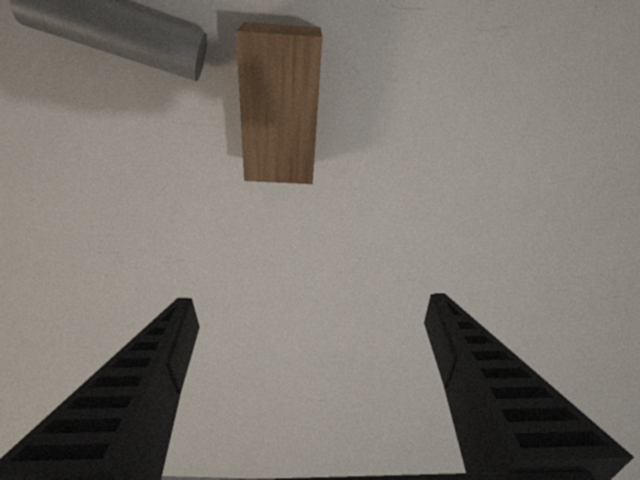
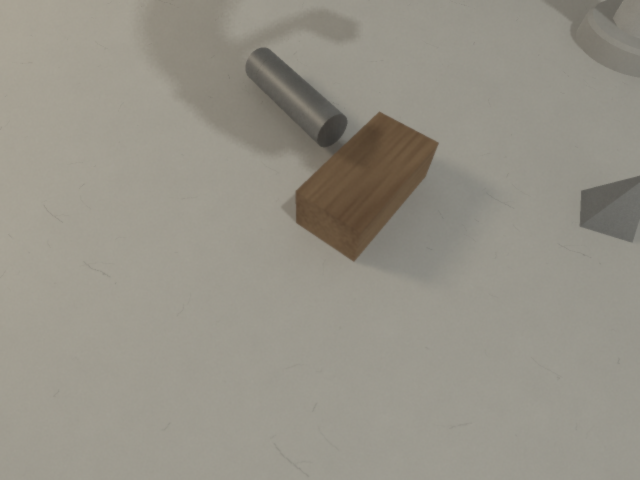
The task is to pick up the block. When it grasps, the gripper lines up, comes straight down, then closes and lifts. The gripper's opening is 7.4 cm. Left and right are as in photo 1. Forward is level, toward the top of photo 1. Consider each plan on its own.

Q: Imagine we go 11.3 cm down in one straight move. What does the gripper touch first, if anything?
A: Nothing

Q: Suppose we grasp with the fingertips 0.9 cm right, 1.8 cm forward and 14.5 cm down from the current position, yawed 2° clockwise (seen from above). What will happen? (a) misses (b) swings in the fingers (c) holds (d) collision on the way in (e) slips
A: d

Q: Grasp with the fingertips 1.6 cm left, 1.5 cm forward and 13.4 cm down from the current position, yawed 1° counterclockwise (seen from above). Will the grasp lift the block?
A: Yes

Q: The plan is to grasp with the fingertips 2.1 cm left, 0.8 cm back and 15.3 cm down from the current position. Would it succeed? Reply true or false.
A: true

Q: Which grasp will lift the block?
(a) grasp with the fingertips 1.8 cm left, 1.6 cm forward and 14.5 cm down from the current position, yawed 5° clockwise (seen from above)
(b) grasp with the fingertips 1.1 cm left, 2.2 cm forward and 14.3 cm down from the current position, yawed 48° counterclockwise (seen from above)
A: (a)

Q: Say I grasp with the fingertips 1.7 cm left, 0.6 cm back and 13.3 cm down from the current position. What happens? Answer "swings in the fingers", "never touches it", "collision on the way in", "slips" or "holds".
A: holds

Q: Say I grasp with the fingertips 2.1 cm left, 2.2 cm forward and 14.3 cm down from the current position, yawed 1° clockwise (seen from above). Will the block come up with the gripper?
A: Yes

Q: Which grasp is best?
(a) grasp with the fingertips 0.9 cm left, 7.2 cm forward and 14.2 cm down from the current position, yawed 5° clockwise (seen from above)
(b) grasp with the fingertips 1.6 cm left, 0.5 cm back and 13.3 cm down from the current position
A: (b)
